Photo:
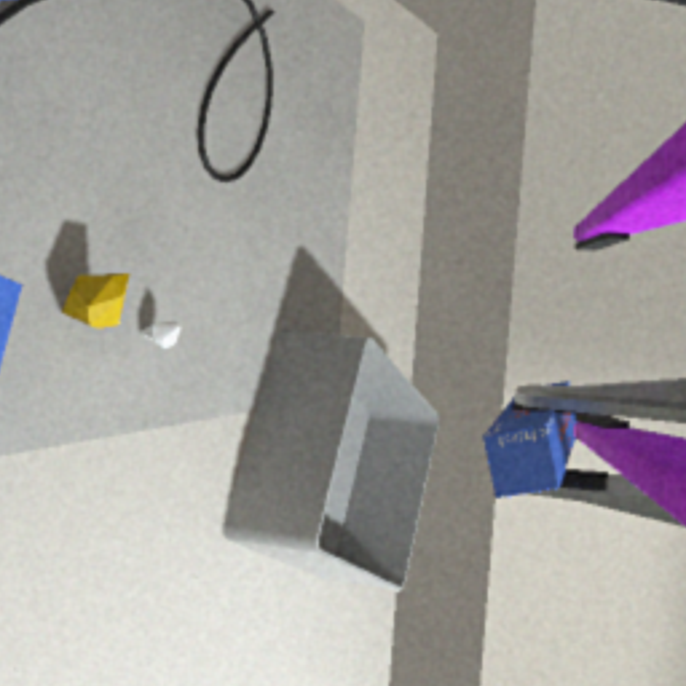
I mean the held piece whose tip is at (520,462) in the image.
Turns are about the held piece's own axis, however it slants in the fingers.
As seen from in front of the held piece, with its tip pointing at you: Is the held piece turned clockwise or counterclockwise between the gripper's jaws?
Counterclockwise

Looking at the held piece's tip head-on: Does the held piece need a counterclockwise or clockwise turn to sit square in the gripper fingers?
Clockwise

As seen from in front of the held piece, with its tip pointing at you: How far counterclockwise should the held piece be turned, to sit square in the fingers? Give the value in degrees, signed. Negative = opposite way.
-15
